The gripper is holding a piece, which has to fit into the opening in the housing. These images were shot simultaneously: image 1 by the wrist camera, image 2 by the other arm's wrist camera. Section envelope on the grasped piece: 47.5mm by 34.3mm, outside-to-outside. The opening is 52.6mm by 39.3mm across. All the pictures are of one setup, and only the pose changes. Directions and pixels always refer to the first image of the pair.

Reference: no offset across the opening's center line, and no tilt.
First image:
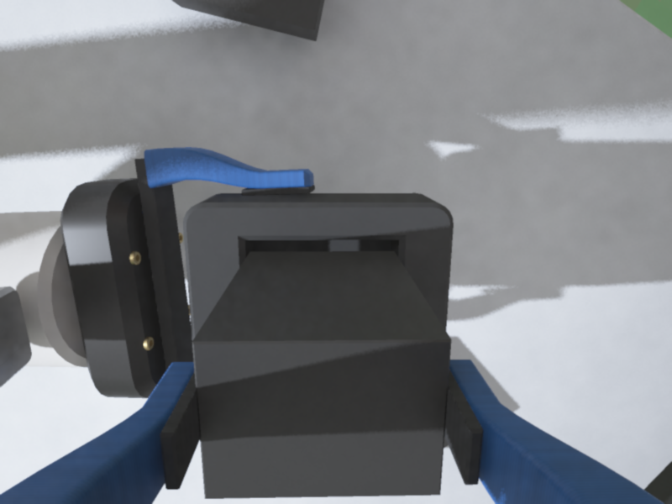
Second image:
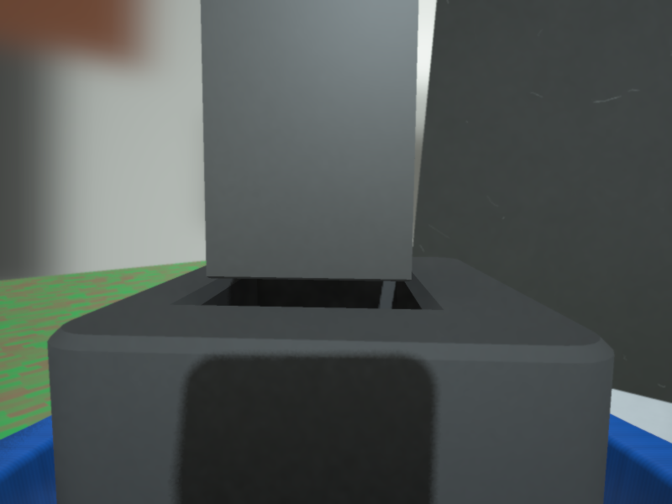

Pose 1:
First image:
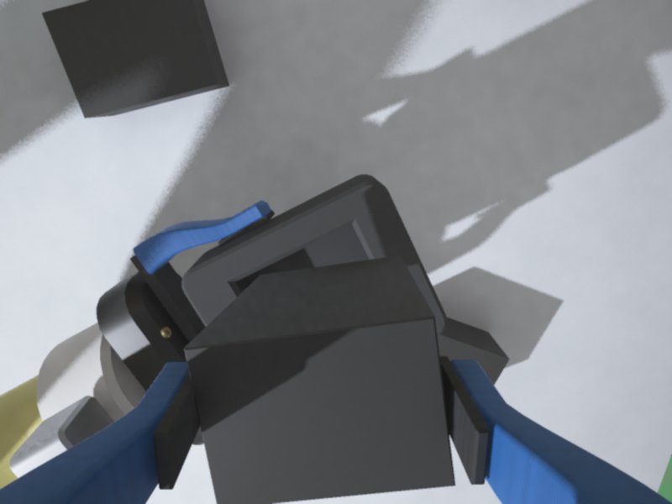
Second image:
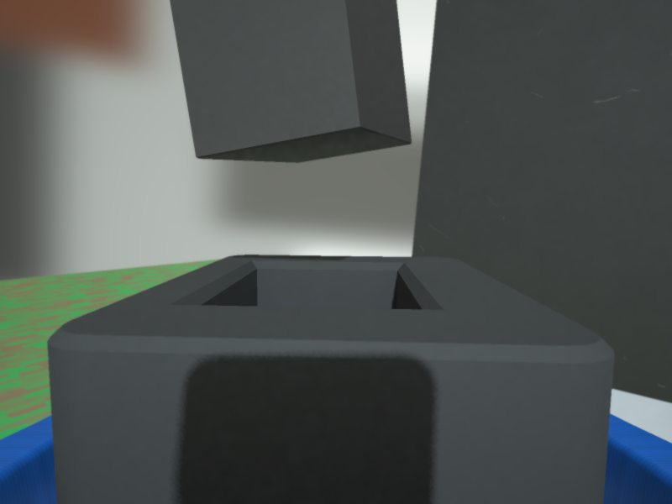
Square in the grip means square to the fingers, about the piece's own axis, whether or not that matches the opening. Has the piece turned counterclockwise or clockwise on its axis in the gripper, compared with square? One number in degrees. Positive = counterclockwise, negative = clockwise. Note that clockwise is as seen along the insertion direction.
8.7

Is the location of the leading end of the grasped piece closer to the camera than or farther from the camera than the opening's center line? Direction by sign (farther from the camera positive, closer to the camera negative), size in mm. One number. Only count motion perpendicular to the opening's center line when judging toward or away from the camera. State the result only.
-4.2
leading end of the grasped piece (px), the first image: (337, 313)
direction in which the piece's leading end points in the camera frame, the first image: [0.06, -0.15, 0.99]

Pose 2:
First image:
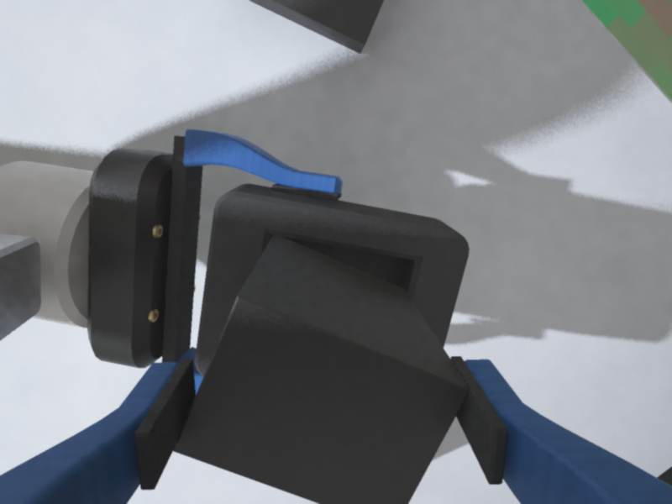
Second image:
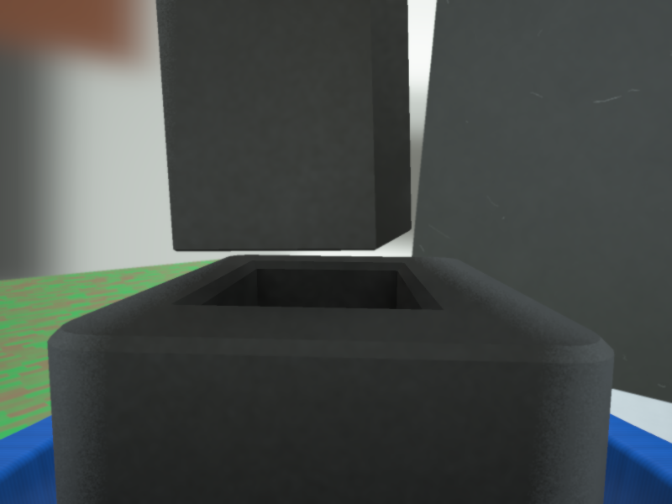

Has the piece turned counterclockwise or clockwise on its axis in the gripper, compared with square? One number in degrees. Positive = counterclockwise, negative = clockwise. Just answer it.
-23.8

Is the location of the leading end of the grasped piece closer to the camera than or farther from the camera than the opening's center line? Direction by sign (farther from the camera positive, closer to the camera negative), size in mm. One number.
-1.5
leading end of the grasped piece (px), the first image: (319, 306)
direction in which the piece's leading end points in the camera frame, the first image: [-0.03, -0.20, 0.98]

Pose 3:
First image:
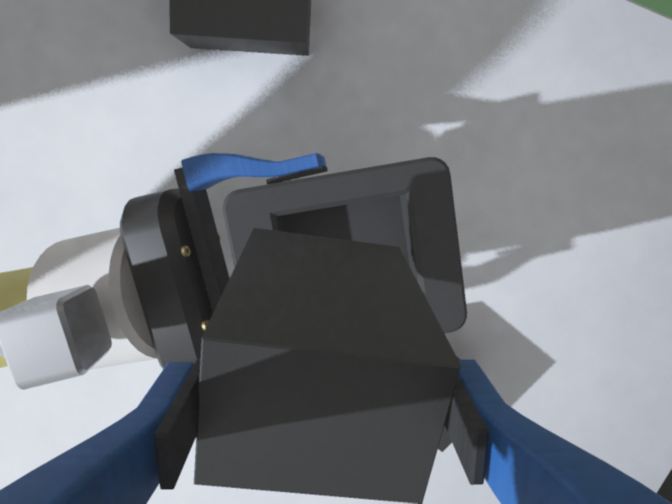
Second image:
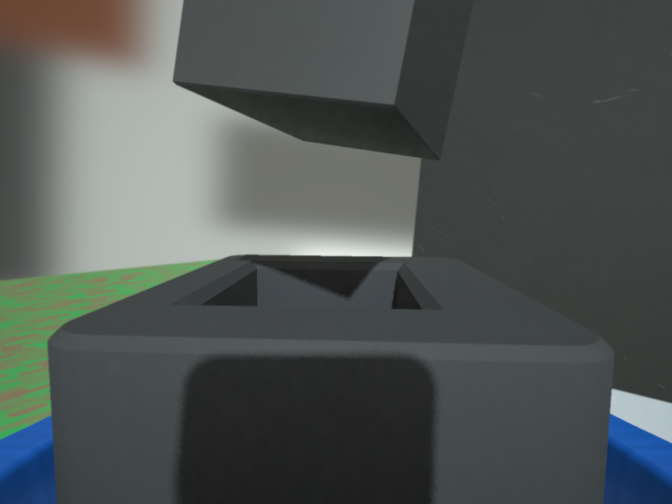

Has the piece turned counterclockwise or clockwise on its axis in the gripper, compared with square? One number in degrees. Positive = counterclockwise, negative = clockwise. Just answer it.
-8.1

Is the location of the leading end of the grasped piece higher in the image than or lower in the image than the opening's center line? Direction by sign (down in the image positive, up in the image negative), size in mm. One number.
5.2
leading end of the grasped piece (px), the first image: (320, 285)
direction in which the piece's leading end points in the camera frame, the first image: [-0.03, -0.33, 0.94]

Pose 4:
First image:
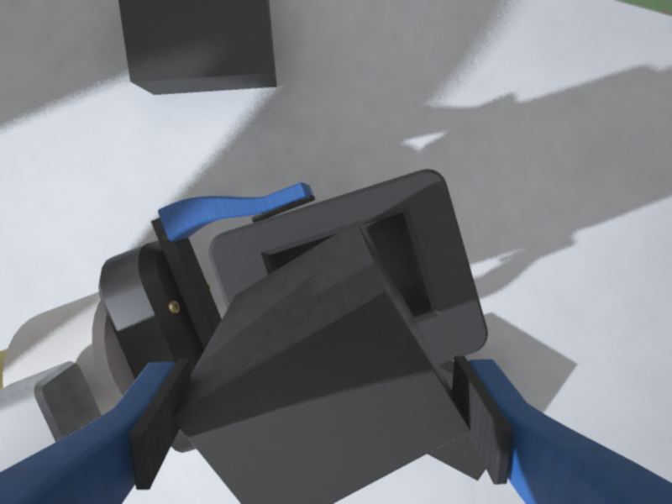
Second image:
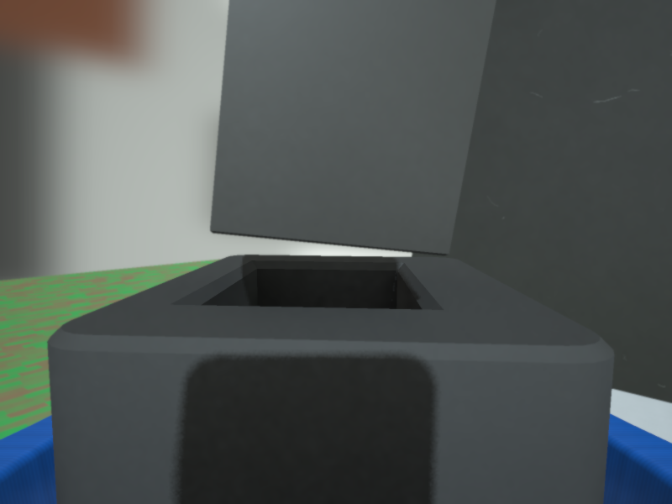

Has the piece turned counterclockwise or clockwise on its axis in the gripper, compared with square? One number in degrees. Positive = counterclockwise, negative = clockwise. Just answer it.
31.7

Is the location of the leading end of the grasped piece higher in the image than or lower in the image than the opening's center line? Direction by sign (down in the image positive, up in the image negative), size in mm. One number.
3.0
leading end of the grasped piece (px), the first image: (322, 300)
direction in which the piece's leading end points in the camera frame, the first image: [-0.02, -0.24, 0.97]

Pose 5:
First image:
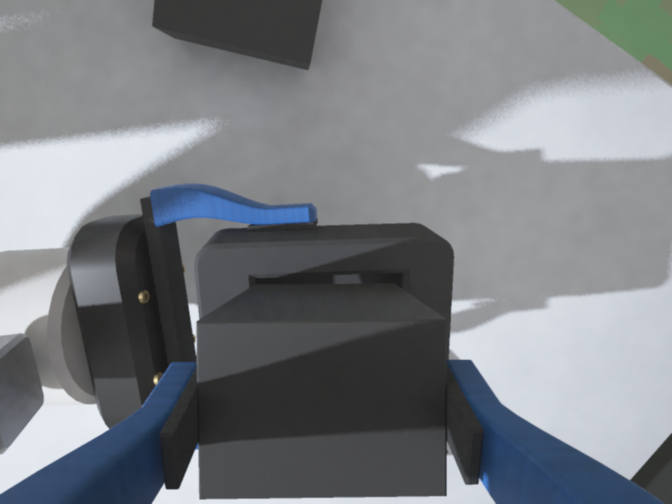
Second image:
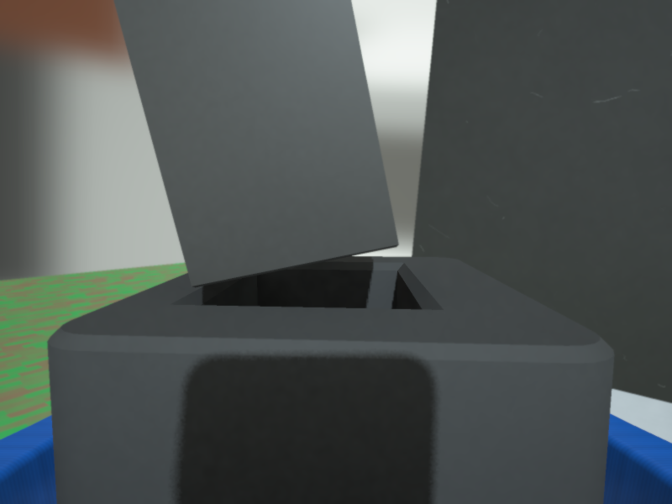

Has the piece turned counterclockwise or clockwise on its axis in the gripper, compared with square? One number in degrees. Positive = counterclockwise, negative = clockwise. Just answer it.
0.3

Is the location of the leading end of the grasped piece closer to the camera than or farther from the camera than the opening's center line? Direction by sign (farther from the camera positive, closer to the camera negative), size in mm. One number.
-2.2
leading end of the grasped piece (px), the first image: (325, 333)
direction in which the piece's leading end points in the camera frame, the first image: [-0.01, -0.03, 1.00]
